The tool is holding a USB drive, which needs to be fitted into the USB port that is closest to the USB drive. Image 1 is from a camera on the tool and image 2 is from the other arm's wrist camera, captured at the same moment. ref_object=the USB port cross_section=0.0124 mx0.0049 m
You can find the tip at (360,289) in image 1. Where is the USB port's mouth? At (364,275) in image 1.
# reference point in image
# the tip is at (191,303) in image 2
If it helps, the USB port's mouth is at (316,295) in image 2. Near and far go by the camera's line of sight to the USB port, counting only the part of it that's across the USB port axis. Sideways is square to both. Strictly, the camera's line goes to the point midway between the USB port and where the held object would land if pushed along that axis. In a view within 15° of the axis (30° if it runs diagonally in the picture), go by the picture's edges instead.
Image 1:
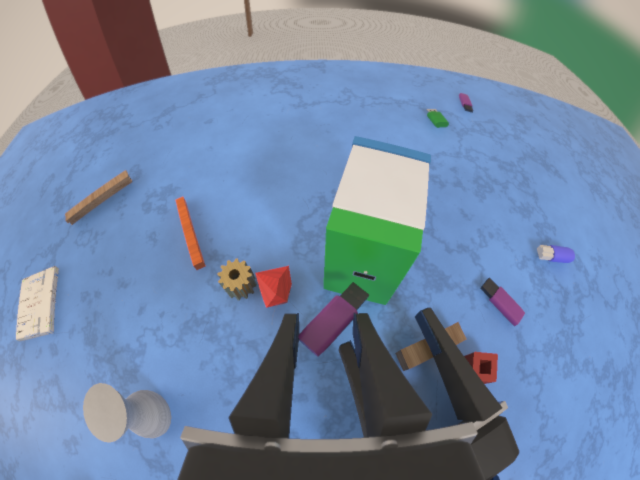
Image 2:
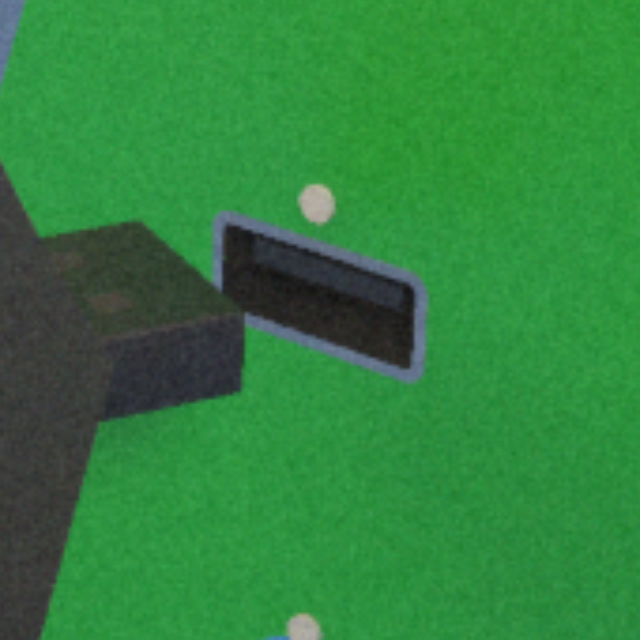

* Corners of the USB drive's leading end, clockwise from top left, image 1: (353,281), (369,294), (368,297), (352,284)
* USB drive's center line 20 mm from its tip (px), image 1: (337,315)
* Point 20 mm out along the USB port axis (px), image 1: (356,307)
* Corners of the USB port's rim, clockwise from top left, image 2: (223,220), (416,285), (412,372), (222,304)
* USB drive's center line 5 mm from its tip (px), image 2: (99,321)
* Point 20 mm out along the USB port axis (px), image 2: (66,435)
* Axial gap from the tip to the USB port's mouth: 10 mm
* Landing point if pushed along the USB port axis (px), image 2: (315,236)
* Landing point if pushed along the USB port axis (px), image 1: (364,273)

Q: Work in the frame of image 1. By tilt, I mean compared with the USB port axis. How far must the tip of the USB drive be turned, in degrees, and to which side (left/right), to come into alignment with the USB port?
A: 26 degrees, left

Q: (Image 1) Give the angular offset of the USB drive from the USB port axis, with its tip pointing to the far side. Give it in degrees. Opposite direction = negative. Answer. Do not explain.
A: 2

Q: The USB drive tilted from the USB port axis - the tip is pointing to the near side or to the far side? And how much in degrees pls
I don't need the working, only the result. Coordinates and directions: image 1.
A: Far side, 2°

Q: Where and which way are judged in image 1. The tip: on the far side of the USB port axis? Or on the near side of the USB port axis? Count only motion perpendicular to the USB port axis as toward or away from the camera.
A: Near side

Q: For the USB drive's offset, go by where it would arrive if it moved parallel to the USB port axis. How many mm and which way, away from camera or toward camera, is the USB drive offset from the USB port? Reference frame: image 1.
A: 3 mm toward the camera.

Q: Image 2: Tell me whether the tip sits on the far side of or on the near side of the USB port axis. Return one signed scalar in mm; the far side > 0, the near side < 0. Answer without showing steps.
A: -2

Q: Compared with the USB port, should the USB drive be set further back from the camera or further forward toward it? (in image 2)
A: Further back

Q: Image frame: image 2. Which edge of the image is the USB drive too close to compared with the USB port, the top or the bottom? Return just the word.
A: top

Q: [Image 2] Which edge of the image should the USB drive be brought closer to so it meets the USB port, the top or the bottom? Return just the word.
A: bottom
